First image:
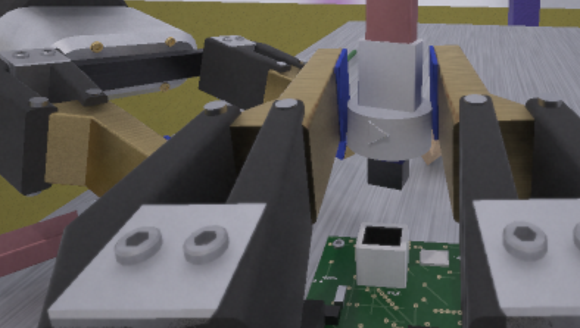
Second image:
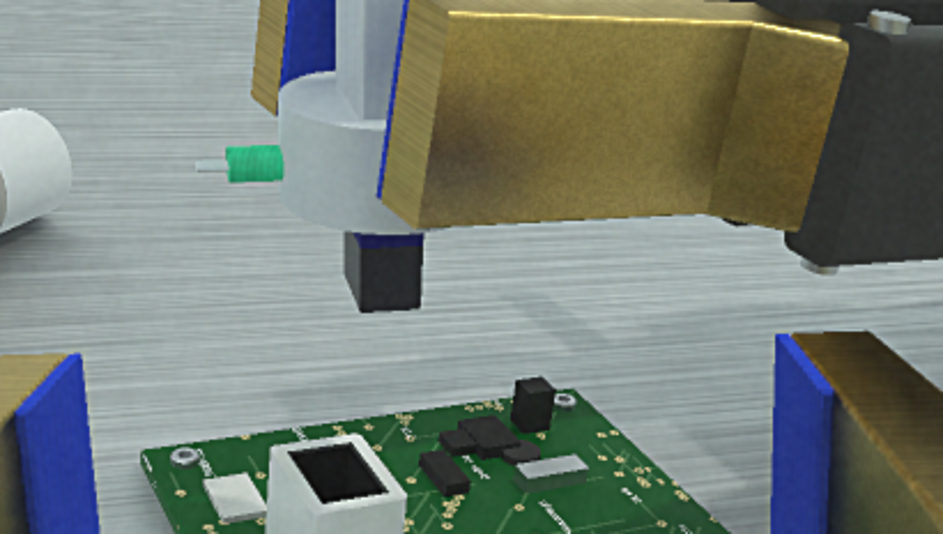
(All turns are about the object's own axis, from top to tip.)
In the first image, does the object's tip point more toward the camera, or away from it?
Away
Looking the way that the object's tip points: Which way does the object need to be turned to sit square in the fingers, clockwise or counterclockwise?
Counterclockwise
